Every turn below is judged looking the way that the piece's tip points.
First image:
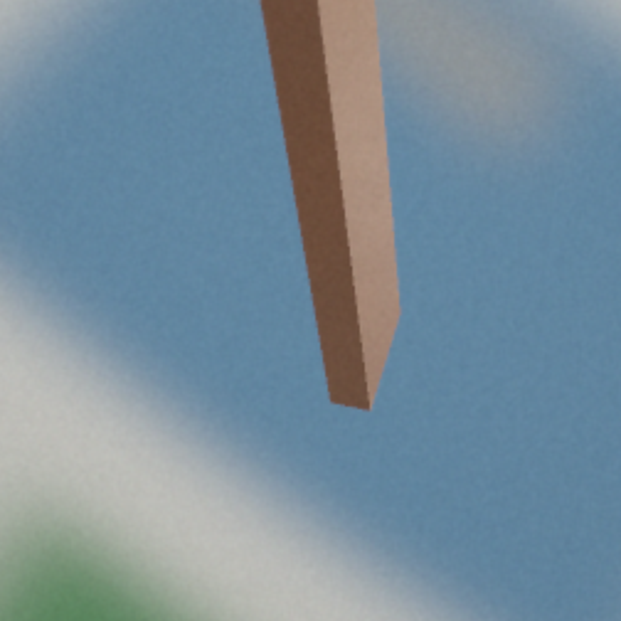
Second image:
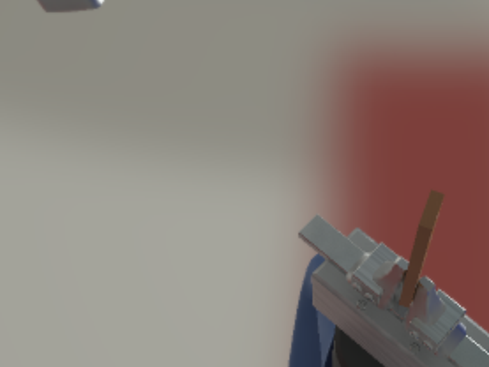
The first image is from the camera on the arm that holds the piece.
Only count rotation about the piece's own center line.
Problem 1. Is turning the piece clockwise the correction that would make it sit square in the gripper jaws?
No
